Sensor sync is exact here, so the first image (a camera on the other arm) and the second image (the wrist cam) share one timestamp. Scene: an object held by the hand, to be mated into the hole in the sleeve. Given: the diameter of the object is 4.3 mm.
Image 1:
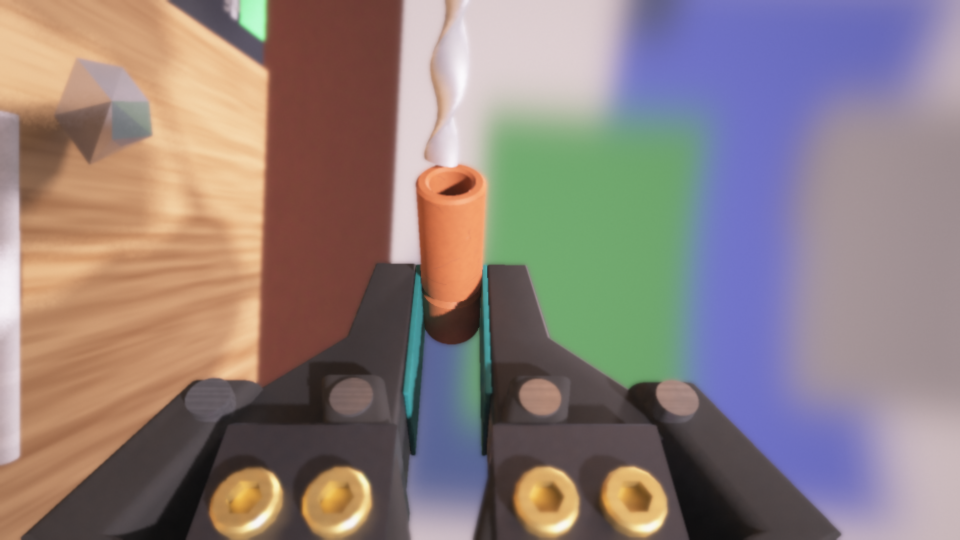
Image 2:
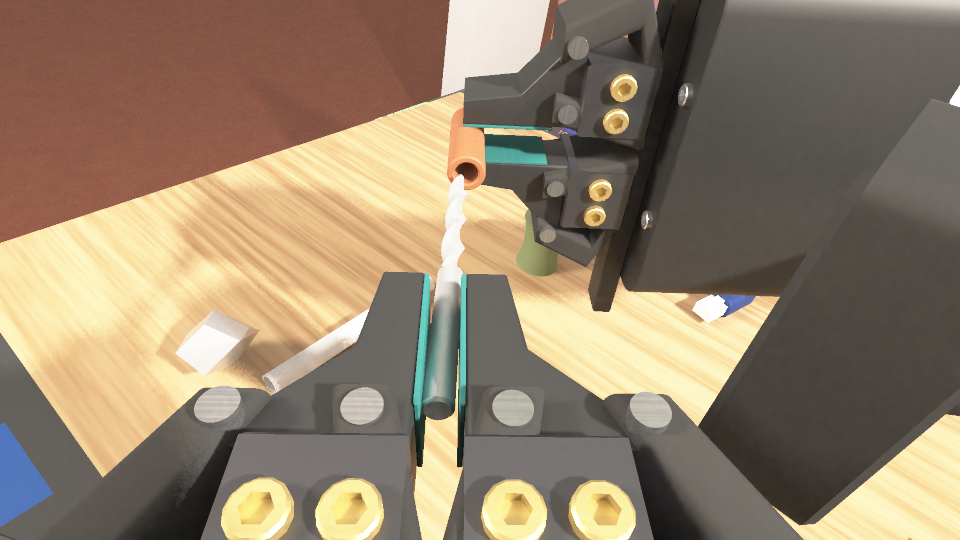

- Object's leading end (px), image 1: (440, 161)
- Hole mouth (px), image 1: (450, 180)
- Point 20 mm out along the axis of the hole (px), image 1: (449, 8)
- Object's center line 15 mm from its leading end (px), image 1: (452, 36)
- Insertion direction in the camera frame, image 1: [-0.03, 0.72, 0.70]
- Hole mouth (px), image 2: (466, 174)
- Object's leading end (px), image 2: (459, 182)
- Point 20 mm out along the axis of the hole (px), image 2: (465, 224)
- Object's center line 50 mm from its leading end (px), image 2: (445, 326)
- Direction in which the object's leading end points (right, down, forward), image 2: [0.01, -0.56, 0.83]
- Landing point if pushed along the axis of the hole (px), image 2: (459, 178)
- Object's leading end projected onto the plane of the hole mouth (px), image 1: (440, 173)
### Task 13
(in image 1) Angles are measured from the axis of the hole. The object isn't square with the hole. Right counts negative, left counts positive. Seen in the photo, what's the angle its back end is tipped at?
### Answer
-6°
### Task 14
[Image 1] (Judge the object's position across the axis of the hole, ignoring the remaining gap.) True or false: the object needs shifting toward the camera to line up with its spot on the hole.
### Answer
True
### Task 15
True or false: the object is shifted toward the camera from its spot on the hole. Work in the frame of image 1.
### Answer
False
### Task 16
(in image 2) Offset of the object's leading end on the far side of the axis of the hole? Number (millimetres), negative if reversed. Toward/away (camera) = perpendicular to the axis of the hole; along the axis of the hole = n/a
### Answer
+1
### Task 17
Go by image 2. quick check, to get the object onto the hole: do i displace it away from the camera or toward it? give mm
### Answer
toward the camera, 1 mm
